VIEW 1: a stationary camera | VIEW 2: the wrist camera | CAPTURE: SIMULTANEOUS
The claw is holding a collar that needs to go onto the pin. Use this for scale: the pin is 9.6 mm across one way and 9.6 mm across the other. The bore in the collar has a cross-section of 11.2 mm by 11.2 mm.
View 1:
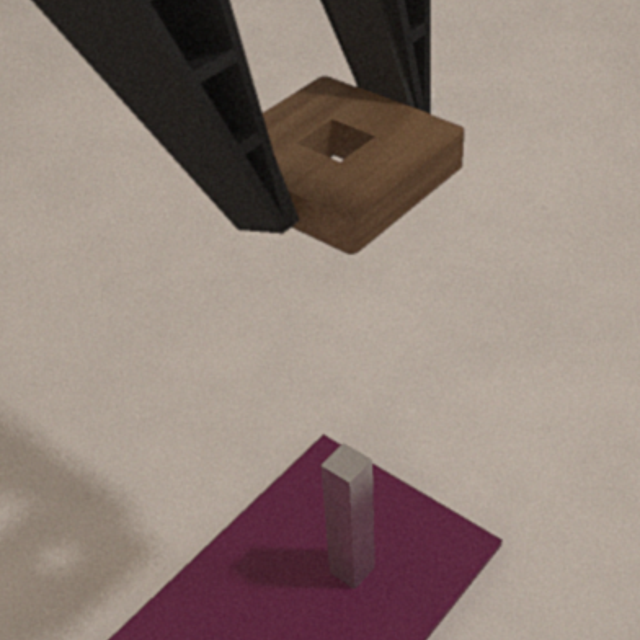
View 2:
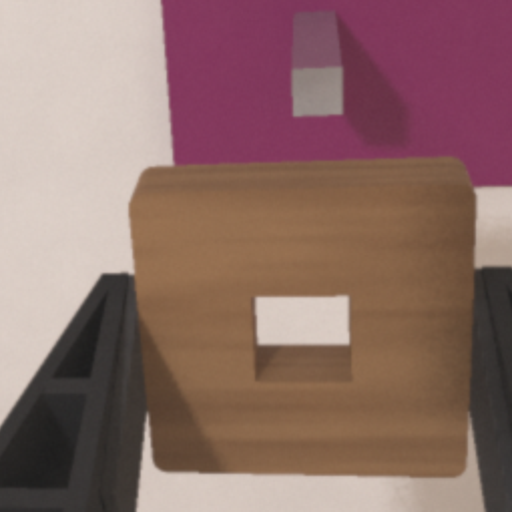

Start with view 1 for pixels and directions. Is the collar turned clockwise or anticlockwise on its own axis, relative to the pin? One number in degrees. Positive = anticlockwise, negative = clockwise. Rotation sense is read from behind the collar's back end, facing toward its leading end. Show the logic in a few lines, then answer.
Across its leading end, its midline runs from (269, 147) to (412, 209)
Matched to the pin, that would run from (269, 147) to (412, 209)
So it's rolled about 0°
=> 0

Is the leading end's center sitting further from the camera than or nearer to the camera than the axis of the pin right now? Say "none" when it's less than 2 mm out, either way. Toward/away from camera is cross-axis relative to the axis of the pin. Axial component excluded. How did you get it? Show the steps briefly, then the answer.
View 1: leading end at (337, 177), pin at (346, 462)
View 2: leading end at (301, 304), pin at (317, 91)
Let g be the gap along the axis, d the offset away from view 1's camera, and s the offset to the right in view 1
s ≈ 1.3 mm
In view 1 it looks 57.5 mm out along the axis: 0.63 g + 0.77 d = 57.5
In view 2 it looks -2.9 mm across the axis (right is positive): -0.77 d - 0.64 s = -2.9
Solving: g = 88.0 mm, d = 2.7 mm
=> further

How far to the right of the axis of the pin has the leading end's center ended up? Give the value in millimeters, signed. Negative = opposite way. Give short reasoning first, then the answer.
Leading end at (337, 177), pin at (346, 462)
Gap along the axis ≈ 87.5 mm
Pushed straight on, it lands at (351, 454)
Its miss has a component of 4.8 px to the right
Scale that way ≈ 3.79 px/mm
Offset = 4.8 / 3.79 = 1.3 mm
=> 1.3
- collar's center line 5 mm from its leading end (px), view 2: (301, 324)
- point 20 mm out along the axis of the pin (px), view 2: (318, 124)
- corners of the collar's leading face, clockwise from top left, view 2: (137, 165), (466, 155), (456, 435), (161, 431)
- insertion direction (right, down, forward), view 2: [0.15, -0.39, 0.91]
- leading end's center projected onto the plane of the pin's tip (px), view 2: (302, 96)
